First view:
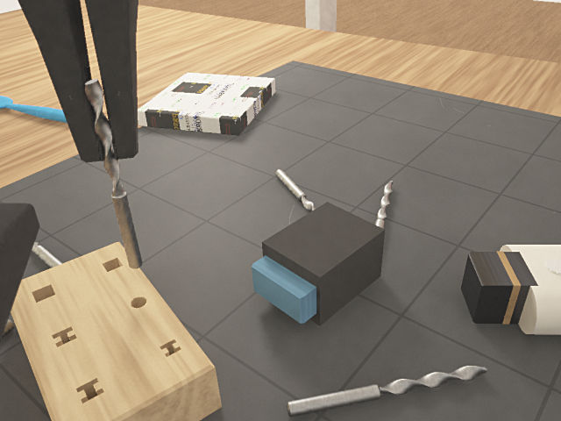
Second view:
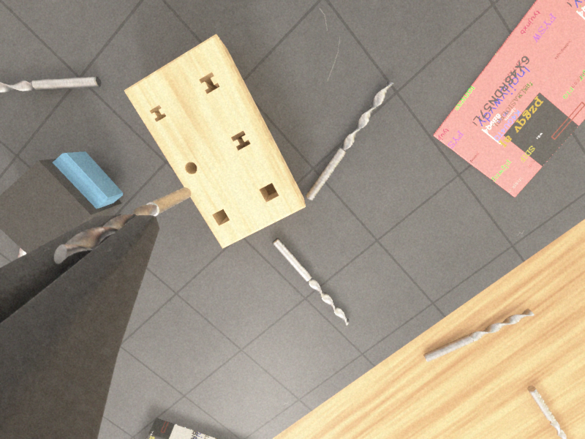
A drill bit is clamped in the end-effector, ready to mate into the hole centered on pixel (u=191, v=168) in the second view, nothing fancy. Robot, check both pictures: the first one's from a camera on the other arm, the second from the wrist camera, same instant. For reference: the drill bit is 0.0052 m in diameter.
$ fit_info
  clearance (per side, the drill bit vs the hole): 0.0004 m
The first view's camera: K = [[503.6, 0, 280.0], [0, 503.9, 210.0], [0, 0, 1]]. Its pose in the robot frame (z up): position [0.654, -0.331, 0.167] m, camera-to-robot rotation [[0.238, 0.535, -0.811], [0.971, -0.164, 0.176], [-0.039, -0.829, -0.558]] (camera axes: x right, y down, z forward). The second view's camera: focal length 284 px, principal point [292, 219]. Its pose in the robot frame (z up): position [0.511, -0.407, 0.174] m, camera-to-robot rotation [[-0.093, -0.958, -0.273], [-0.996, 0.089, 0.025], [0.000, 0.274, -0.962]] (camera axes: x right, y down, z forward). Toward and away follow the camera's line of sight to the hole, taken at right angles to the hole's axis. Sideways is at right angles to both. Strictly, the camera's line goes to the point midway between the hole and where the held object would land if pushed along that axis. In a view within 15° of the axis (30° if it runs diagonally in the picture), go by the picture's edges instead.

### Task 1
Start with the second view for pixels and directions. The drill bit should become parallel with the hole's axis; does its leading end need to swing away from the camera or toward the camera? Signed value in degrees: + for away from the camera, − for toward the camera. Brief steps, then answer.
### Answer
Leading end at [186, 192]
50 mm back along its center line: [124, 222]
If it were straight, that would be at [126, 223]
The difference has a component of 1.7 px away from the camera
At about 3.12 px/mm, that's 1.7 / 3.12 = 0.5 mm
Its rear end leans asin(0.5 / 50) = 1° that way, so its leading end points toward the camera
Answer: 1
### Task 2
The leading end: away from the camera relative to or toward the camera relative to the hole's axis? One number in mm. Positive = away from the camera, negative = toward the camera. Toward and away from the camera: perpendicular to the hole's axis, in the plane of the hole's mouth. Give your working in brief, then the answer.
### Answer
The second view: leading end at [186, 192], hole at [191, 168]
The first view: leading end at [136, 265], hole at [138, 302]
Let g be the gap along the axis, d the offset away from the second view's camera, and s the offset downward in the second view
s ≈ 9.8 mm
In the second view it looks 6.0 mm out along the axis: 0.34 g + 0.93 d - 0.09 s = 6.0
In the first view it looks 14.0 mm out along the axis: 0.75 g + 0.07 d + 0.66 s = 14.0
Solving: g = 9.7 mm, d = 3.9 mm
Answer: 3.9
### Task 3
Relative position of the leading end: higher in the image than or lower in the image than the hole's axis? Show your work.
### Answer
Leading end at [186, 192], hole at [191, 168]
Gap along the axis ≈ 9.7 mm
Pushed straight in, it lands at [193, 189]
Its miss has a component of 20.5 px down in the image
Scale that way ≈ 2.08 px/mm
Offset = 20.5 / 2.08 = 9.9 mm
Answer: lower
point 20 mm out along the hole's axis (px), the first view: [127, 262]
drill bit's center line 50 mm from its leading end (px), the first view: [108, 151]
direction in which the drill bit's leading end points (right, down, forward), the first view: [0.03, 0.83, 0.56]
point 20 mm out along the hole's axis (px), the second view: [174, 172]
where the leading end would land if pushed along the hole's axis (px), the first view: [140, 283]
